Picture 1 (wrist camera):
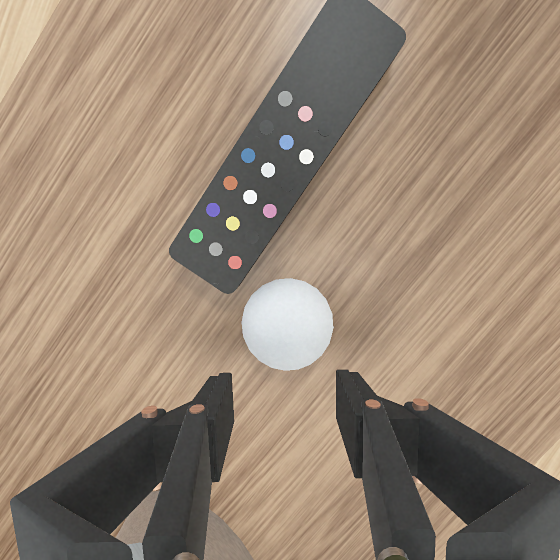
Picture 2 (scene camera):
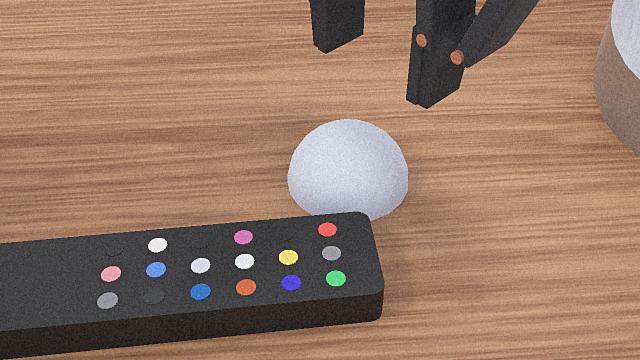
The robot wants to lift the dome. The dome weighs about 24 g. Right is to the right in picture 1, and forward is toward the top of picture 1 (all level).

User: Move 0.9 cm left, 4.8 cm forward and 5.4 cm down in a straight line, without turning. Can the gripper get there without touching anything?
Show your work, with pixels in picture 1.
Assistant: Path of the gripper's tip: (284, 396) to (267, 269)
Height above the table: 5.5 cm to 0.1 cm
After 4.3 cm, a finger hits the dome at (316, 330).
Answer: No.
